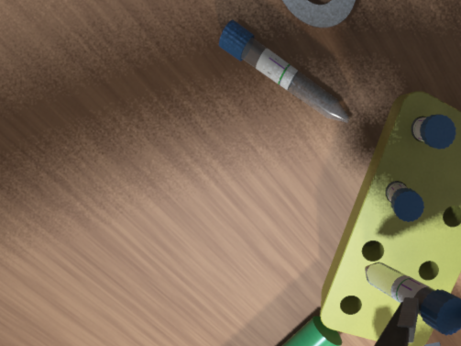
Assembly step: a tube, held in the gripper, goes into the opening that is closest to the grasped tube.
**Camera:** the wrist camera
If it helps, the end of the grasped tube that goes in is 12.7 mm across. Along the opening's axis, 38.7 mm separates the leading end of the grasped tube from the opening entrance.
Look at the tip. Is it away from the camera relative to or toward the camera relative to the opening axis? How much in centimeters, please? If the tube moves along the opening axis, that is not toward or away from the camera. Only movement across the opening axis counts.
toward, 0.4 cm
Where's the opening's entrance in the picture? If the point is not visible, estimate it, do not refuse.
(373, 251)
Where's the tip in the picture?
(367, 268)
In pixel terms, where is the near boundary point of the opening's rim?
(370, 240)
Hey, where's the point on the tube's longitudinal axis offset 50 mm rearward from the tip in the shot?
(418, 297)
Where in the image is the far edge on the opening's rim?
(375, 261)
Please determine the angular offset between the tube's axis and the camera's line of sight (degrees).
31°
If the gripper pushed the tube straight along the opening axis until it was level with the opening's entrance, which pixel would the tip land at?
(362, 246)
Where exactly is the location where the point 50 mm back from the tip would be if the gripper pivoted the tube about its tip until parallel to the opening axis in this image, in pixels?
(377, 309)
